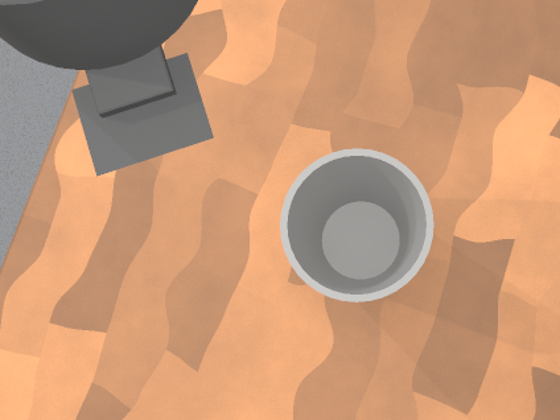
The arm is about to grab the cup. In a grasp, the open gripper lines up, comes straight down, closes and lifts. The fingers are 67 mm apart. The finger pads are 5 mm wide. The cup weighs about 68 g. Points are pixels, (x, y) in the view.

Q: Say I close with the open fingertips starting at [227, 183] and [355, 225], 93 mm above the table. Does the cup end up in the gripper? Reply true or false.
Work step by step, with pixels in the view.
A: Way in: clear.
The fingers overlap it by 10 mm from their tips.
Width at the pads: 4 mm
Once gripped, the pads press on it about 5° from head-on.
Weight: about 68 g
Center of mass: [359, 233], 35 mm horizontally from the middle of where it's gripped
The pads can hold that.
Answer: true
